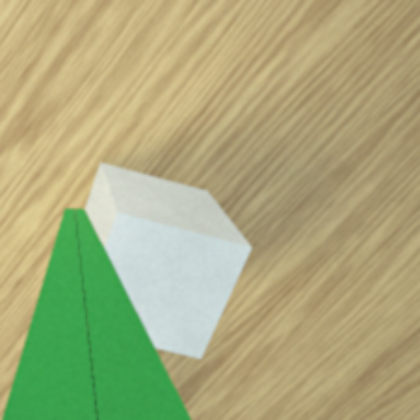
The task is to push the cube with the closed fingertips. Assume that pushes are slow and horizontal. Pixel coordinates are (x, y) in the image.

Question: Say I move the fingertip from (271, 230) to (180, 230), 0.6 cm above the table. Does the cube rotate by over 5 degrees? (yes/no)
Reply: no
